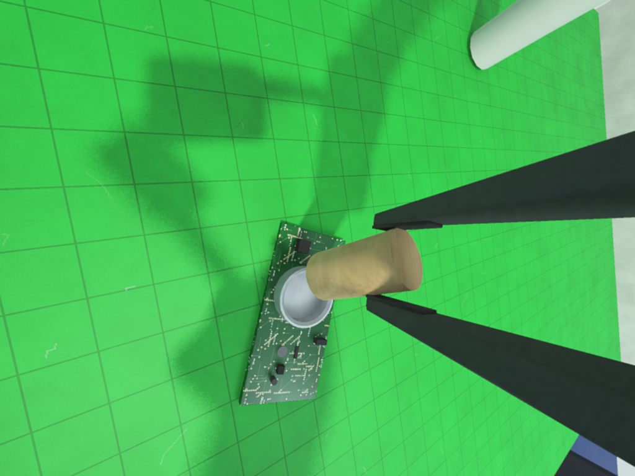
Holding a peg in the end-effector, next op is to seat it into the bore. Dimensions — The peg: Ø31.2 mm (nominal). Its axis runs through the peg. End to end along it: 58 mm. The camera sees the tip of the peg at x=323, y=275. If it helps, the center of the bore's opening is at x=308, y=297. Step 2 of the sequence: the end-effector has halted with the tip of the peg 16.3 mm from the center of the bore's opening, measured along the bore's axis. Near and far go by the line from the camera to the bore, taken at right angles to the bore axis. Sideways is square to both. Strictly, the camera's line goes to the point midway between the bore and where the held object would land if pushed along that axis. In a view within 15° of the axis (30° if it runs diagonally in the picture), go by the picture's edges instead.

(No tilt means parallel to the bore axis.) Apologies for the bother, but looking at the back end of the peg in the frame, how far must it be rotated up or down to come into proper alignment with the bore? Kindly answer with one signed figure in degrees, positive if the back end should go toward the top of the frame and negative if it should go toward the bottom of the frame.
-19.6°
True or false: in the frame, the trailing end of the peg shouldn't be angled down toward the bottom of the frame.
False
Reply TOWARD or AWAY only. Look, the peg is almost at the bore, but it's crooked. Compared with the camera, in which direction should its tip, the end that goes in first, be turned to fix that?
AWAY
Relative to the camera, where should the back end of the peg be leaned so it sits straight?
Toward the camera
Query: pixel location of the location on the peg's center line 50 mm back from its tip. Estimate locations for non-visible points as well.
x=393, y=261
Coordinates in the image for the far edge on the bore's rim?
x=328, y=304
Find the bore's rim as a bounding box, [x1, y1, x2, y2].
[285, 272, 329, 323]
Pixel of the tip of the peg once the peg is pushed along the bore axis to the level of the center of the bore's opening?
x=312, y=272
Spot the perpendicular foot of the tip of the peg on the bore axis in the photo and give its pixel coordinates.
x=319, y=303
